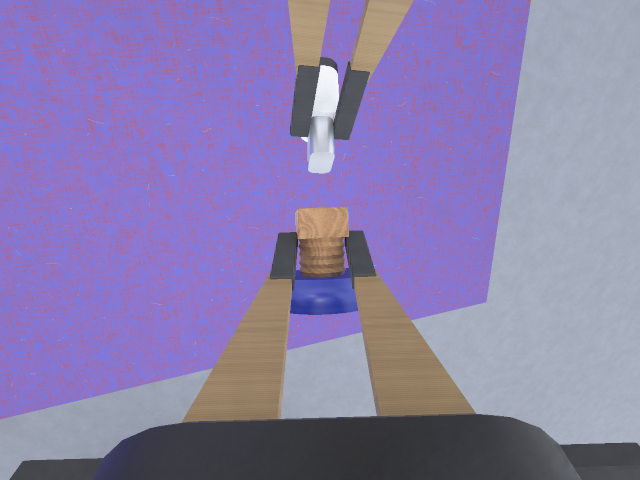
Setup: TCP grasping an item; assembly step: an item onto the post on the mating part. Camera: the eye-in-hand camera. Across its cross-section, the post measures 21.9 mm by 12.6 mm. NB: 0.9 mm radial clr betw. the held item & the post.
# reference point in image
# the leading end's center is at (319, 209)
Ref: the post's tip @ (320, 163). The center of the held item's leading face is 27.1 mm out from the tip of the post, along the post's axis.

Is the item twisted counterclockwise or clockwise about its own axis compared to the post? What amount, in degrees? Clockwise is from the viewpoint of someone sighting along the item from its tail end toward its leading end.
2 degrees counterclockwise

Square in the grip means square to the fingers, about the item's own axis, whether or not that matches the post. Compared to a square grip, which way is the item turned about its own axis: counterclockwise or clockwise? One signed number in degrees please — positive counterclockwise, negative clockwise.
-5

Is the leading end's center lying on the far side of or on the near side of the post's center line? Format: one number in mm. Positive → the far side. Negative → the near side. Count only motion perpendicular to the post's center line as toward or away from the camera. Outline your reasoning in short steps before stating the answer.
Leading end at (319, 209), post at (320, 163)
Gap along the axis ≈ 27.1 mm
Pushed straight on, it lands at (318, 162)
Its miss has a component of 0.4 px to the near side
Scale that way ≈ 0.97 px/mm
Offset = 0.4 / 0.97 = 0.4 mm
Final answer: -0.4

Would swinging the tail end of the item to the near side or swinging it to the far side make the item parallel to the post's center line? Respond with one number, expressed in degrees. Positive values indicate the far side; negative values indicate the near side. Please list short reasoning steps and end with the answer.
If it were straight, the item would be seen about 66° from end-on
It's seen about 87° from end-on
Its tail end leans 87 - 66 = 21° to the far side, so its leading end points to the near side
Final answer: -21

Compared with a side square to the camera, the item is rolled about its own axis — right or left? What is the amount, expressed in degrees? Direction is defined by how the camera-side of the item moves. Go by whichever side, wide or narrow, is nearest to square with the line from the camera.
6 degrees right
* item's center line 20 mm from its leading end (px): (321, 249)
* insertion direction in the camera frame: [-0.03, -0.94, 0.33]
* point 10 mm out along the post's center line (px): (321, 179)
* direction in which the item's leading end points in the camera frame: [-0.04, -1.00, -0.02]
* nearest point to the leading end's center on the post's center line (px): (322, 210)
